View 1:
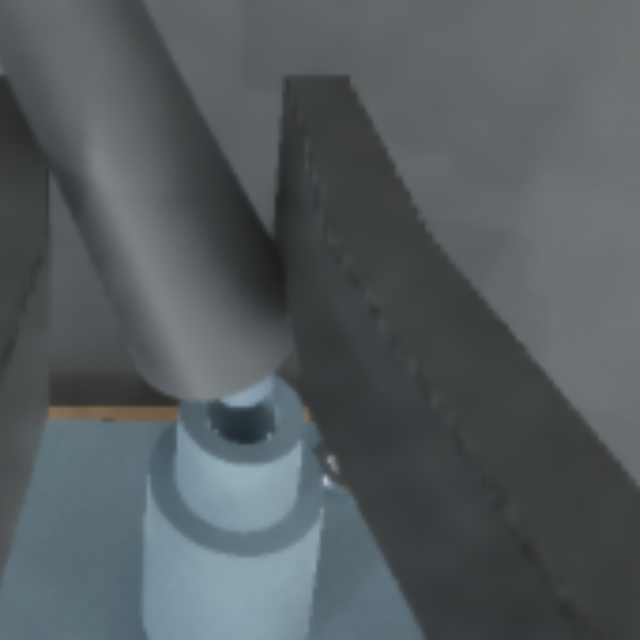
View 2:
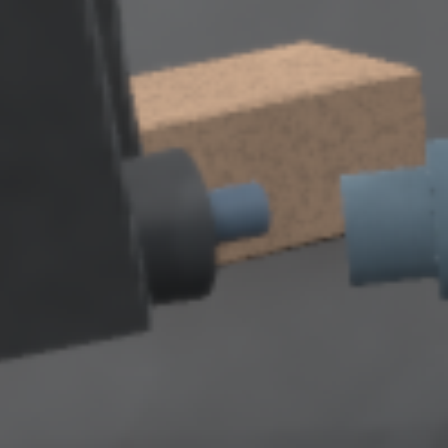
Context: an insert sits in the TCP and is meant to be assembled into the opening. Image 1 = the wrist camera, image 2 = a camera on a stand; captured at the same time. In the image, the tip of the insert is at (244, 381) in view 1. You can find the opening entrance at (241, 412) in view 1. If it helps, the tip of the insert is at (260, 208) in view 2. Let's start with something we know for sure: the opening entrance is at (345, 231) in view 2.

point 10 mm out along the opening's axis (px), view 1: (250, 313)
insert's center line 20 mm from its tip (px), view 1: (145, 179)
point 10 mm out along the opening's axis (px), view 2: (220, 246)
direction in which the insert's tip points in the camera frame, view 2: [0.85, -0.12, 0.51]
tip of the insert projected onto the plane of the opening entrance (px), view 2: (342, 199)
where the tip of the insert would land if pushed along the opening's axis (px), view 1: (239, 445)

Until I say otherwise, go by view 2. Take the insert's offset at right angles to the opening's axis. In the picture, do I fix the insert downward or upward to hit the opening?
Fix it downward in the picture.

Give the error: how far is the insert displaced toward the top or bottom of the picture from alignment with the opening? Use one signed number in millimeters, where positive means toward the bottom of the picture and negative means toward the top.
-2.6 mm

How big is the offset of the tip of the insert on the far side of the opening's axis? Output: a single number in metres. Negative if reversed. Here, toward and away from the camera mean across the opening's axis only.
-0.0012

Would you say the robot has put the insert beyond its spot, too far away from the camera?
No

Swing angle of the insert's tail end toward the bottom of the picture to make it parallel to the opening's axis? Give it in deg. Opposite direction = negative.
-5

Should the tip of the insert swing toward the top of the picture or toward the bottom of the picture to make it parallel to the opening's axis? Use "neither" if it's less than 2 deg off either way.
down

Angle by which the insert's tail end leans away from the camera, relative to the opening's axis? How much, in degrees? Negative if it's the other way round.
-22

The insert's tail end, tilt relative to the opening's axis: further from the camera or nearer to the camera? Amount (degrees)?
22 deg nearer

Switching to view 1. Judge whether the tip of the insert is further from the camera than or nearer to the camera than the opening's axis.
nearer
